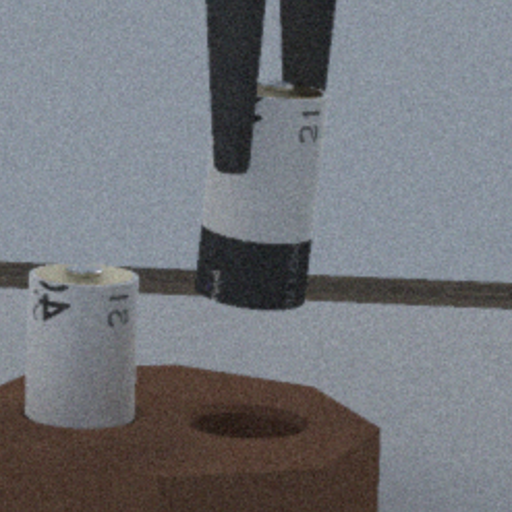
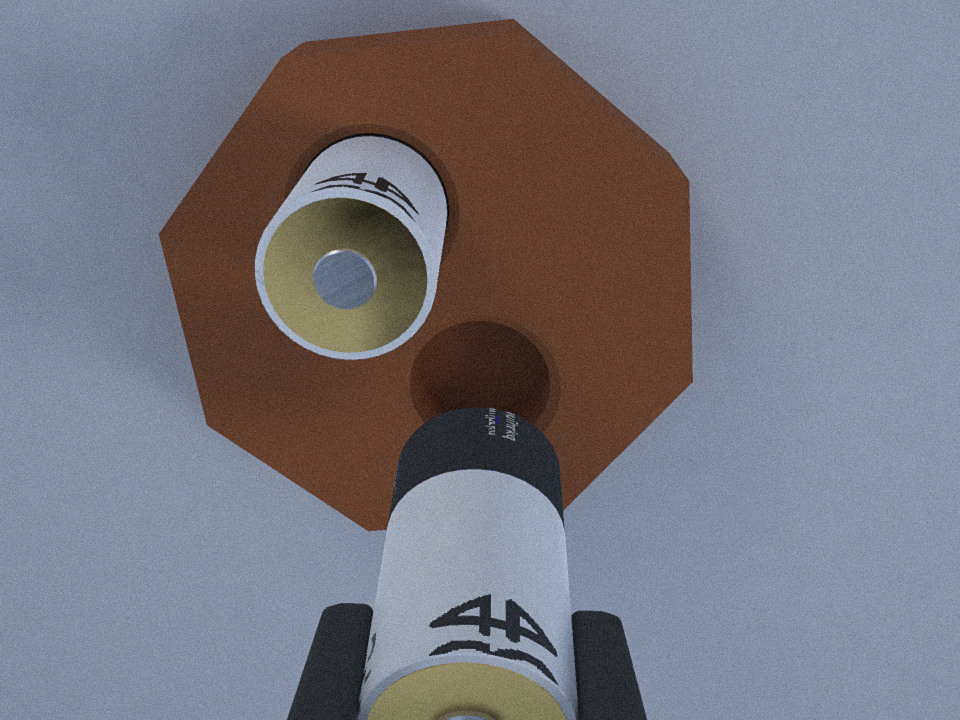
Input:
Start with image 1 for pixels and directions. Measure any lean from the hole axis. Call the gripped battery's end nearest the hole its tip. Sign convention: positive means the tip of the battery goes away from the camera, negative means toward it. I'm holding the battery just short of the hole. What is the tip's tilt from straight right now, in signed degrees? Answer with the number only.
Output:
3

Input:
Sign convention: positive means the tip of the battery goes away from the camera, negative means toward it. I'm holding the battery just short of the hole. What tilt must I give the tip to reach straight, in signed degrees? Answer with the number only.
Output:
-3

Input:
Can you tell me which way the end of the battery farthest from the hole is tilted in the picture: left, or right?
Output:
Right

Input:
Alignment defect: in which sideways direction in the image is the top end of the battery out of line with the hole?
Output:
Right

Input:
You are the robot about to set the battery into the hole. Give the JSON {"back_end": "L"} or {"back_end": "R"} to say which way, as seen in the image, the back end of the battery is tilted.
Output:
{"back_end": "R"}
